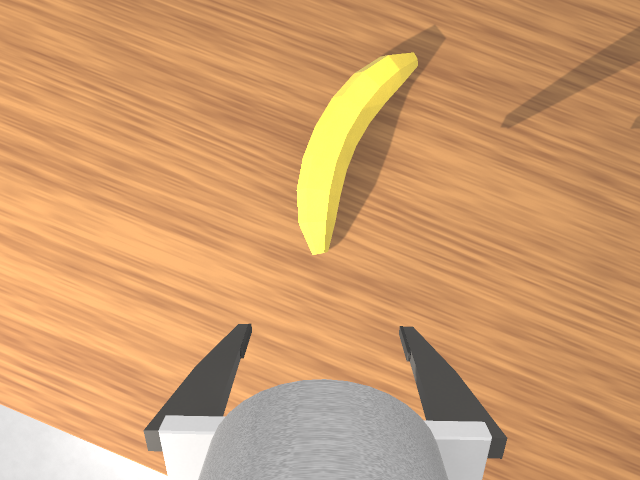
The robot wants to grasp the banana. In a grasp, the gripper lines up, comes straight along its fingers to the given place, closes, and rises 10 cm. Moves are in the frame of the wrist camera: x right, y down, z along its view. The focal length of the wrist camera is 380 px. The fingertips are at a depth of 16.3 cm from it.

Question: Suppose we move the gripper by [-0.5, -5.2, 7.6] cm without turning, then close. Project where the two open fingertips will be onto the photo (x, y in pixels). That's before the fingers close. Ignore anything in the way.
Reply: [266, 216] and [366, 217]

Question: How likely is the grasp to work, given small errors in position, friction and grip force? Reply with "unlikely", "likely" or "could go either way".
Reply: could go either way

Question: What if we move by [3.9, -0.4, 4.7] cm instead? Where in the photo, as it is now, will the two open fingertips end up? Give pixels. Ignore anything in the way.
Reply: [338, 300] and [452, 302]
